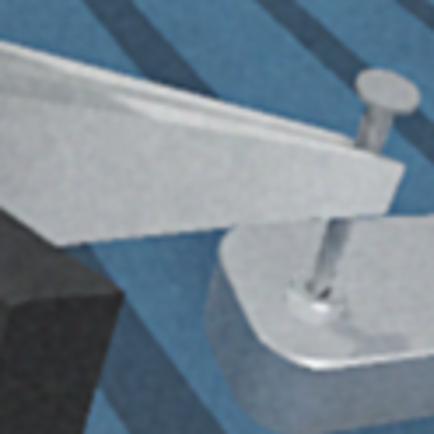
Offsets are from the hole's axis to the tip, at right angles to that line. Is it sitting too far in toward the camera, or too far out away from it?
Too far in toward the camera
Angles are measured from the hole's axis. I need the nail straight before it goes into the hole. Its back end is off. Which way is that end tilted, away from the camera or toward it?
Toward the camera.
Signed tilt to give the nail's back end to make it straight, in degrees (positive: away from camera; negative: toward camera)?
+5°
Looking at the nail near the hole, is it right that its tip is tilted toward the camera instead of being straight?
No
